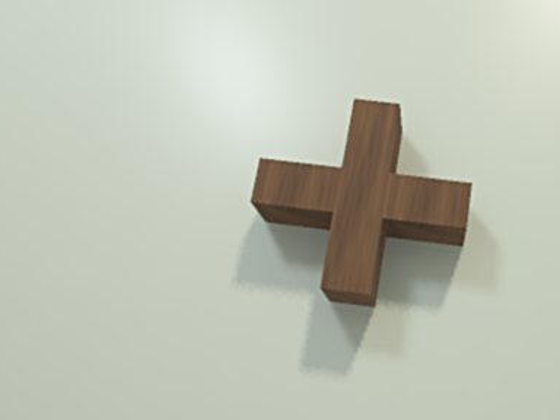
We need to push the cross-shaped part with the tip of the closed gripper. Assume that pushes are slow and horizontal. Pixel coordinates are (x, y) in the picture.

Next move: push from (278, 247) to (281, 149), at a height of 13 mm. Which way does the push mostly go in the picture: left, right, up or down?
up

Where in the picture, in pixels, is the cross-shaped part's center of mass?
(364, 203)

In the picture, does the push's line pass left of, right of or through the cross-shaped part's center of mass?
Left of it

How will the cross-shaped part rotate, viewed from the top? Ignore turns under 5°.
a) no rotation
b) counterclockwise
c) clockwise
c
